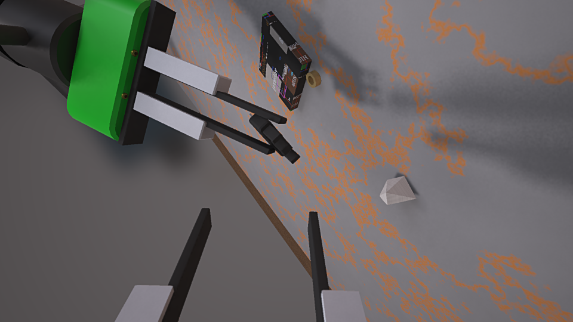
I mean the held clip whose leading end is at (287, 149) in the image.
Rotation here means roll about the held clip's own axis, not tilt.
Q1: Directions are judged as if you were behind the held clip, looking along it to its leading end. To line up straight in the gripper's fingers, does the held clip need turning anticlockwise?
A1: No
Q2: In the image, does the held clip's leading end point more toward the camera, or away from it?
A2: Toward
